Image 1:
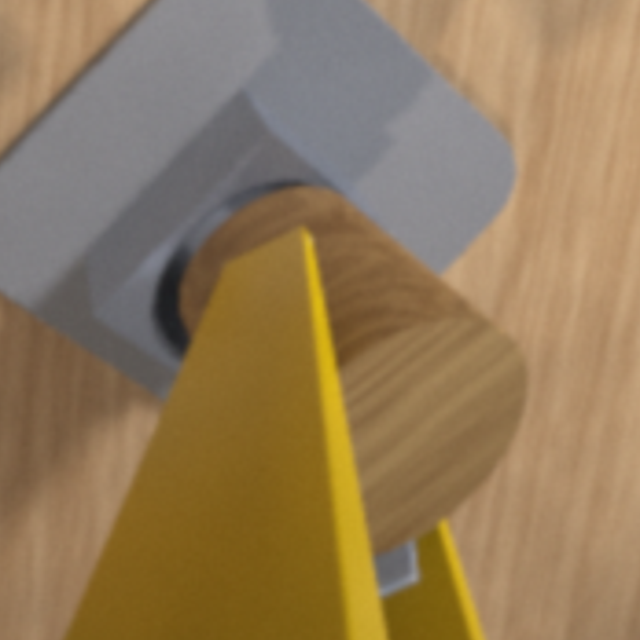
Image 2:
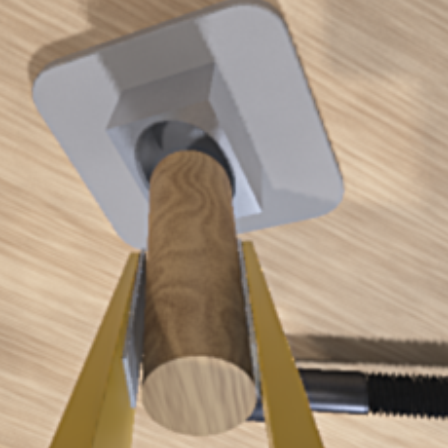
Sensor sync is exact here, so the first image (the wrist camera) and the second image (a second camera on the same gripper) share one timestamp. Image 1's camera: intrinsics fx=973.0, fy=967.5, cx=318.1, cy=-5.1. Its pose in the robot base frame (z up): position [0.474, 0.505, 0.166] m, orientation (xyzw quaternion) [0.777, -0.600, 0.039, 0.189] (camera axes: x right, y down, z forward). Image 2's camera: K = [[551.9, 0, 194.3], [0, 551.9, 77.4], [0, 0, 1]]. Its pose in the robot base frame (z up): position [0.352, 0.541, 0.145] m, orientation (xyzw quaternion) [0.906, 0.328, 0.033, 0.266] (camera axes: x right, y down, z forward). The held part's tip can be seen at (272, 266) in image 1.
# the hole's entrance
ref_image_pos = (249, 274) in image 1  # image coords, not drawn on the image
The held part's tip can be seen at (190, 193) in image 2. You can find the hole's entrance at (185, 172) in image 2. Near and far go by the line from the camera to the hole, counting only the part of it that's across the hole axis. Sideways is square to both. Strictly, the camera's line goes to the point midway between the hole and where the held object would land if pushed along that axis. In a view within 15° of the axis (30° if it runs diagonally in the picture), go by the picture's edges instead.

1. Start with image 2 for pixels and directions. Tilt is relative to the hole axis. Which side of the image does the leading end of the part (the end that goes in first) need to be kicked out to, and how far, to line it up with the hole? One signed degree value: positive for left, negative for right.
-9.3°

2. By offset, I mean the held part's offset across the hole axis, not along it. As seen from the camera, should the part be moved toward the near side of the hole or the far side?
near

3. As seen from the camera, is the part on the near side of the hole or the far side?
far

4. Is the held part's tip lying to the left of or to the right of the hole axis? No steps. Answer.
Right

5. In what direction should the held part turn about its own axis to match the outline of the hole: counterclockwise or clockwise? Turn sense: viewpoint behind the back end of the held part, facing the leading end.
Counterclockwise

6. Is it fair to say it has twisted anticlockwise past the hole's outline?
No

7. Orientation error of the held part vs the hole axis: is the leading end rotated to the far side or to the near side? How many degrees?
3.3° to the near side

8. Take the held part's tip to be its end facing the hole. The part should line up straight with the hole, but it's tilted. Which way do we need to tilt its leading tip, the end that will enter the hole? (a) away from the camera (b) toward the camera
a
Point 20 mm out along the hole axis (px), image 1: (279, 344)
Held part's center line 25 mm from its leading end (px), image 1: (320, 329)
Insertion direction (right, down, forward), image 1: [-0.29, -0.25, 0.93]
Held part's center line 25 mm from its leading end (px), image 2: (193, 271)
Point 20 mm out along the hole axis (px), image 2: (175, 224)
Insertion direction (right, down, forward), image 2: [0.12, -0.50, 0.86]
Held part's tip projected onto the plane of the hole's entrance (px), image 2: (192, 183)
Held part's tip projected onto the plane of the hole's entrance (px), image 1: (266, 253)
